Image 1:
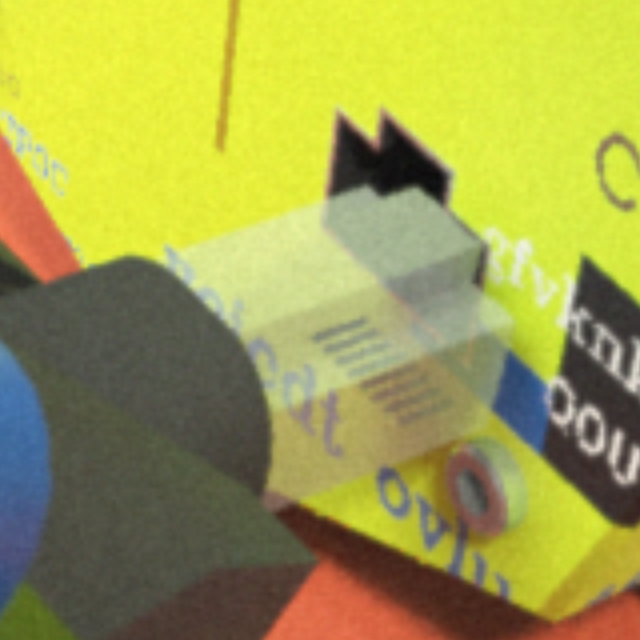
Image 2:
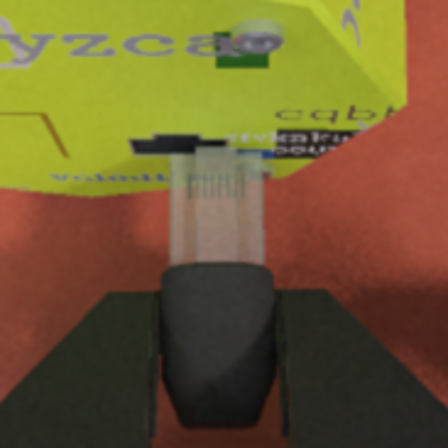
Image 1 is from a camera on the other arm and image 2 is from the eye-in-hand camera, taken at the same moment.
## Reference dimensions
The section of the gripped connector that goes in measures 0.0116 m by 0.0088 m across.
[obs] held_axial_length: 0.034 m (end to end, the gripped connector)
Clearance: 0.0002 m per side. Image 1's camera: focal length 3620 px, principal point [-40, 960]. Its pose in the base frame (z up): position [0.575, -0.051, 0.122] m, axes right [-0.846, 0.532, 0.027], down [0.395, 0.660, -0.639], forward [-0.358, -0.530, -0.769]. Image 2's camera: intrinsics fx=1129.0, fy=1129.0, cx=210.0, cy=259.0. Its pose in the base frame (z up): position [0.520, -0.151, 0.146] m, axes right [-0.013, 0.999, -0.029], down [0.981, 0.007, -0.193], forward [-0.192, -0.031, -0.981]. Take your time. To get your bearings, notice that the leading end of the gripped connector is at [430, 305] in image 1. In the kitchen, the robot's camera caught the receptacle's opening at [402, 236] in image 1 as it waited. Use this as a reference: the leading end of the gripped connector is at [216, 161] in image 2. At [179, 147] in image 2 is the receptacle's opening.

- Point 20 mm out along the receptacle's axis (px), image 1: [67, 371]
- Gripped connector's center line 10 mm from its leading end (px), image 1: [269, 364]
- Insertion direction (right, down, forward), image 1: [0.85, -0.39, 0.36]
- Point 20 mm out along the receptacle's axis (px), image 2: [176, 300]
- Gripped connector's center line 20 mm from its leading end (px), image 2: [217, 312]
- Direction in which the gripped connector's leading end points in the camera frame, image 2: [-0.01, -0.96, 0.27]
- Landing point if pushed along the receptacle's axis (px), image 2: [216, 147]
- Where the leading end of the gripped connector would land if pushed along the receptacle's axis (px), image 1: [460, 293]
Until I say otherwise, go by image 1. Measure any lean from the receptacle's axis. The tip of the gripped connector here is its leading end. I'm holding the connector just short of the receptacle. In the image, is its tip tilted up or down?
Down
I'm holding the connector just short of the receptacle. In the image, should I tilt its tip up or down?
Up
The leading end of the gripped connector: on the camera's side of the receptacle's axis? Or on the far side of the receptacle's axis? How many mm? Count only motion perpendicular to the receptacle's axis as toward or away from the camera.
3.1 mm to the camera's side
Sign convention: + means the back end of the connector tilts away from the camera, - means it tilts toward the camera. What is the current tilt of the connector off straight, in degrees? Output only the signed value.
-4
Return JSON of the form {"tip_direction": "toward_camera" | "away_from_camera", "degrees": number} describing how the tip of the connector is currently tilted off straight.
{"tip_direction": "away_from_camera", "degrees": 4}
